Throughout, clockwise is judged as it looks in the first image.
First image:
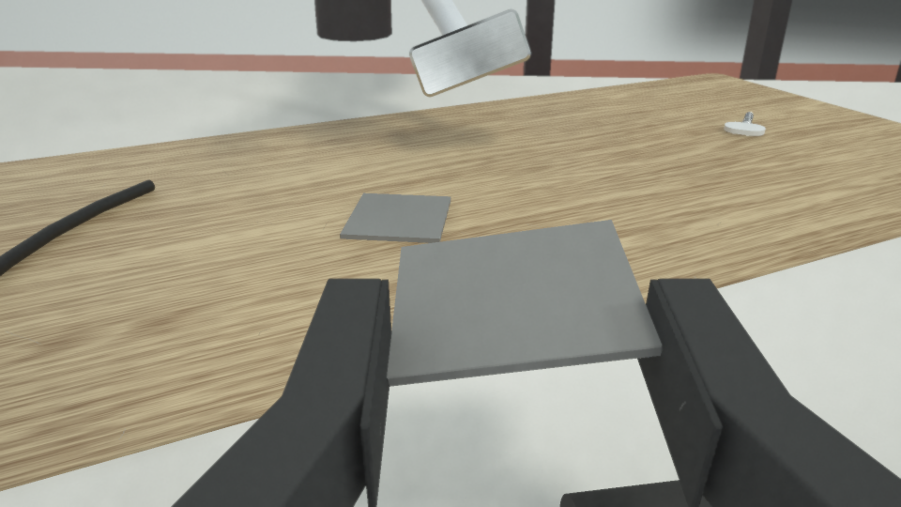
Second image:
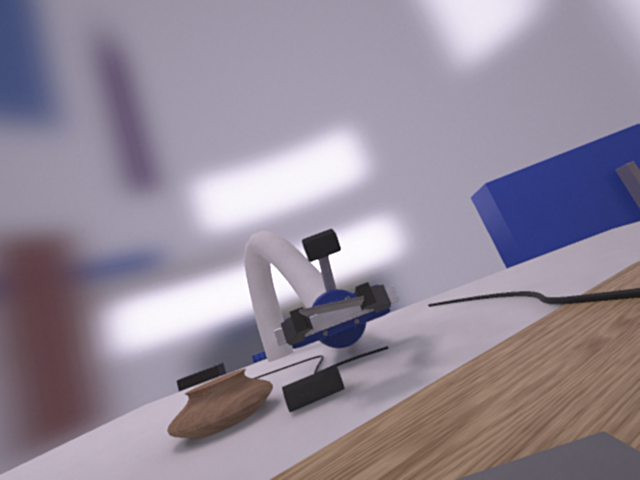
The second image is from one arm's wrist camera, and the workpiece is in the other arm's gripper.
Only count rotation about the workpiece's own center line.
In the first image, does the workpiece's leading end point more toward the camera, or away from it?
away
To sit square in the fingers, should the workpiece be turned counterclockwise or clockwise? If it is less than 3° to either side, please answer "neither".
clockwise
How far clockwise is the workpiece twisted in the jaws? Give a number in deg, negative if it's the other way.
-9
